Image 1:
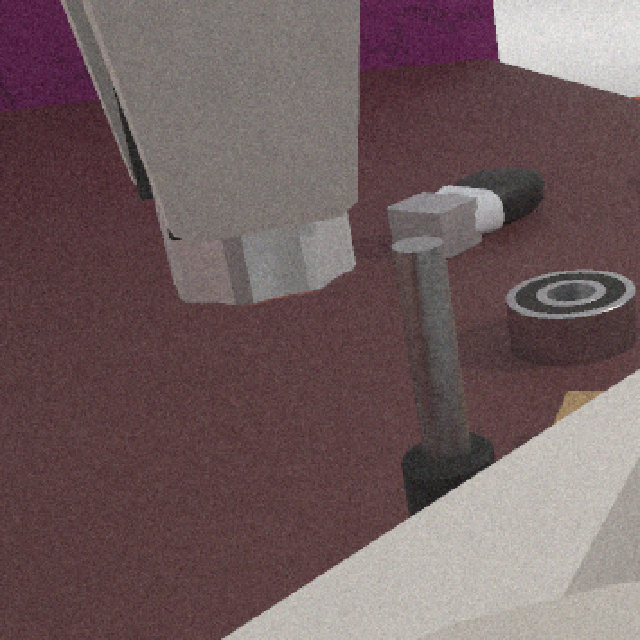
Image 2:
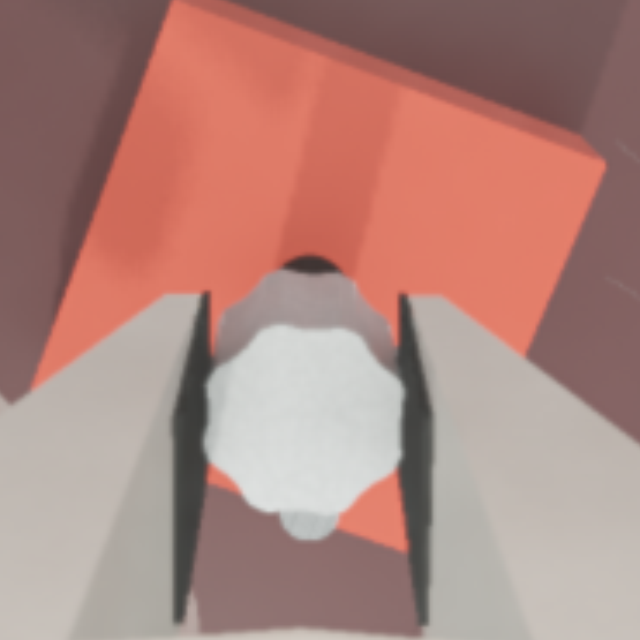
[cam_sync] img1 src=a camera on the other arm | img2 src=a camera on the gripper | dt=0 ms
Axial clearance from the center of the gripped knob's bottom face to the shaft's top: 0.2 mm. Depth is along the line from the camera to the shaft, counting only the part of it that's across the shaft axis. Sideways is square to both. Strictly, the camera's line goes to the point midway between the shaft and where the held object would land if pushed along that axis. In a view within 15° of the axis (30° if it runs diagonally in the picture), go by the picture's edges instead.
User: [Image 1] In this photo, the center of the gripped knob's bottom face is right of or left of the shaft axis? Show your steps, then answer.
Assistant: Leading end at [267, 276], shaft at [417, 244]
Gap along the axis ≈ 0.2 mm
Pushed straight on, it lands at [268, 278]
Its miss has a component of 153.0 px left
Scale that way ≈ 9.79 px/mm
Offset = 153.0 / 9.79 = 15.6 mm
Answer: Left
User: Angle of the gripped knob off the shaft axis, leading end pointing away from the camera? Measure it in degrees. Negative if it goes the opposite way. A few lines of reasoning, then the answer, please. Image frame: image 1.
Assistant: If it were straight, the gripped knob would be seen about 71° from end-on
It's seen about 72° from end-on
Its back end leans 72 - 71 = 1° away from the camera, so its leading end points toward the camera
Answer: -1
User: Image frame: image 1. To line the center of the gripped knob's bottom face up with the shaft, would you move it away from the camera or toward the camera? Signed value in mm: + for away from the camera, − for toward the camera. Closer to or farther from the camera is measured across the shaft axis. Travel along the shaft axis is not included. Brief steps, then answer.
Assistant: Image 1: leading end at [267, 276], shaft at [417, 244]
Image 2: leading end at [303, 354], shaft at [309, 512]
Let g be the gap along the axis, d the offset away from image 1's camera, and s the offset to the right in image 1
s ≈ -15.6 mm
In image 1 it looks -1.5 mm out along the axis: 0.95 g + 0.31 d + 0.02 s = -1.5
In image 2 it looks -0.6 mm across the axis (right is positive): 0.97 d - 0.25 s = -0.6
Solving: g = 0.3 mm, d = -4.6 mm
Answer: 4.6
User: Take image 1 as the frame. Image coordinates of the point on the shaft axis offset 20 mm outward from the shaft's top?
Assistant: [393, 74]
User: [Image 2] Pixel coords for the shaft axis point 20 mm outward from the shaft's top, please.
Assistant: [309, 616]
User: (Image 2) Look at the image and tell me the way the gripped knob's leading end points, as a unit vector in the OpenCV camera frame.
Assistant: [-0.01, -0.20, 0.98]
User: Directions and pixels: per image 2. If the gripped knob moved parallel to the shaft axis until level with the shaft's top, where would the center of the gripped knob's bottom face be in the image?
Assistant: [303, 353]
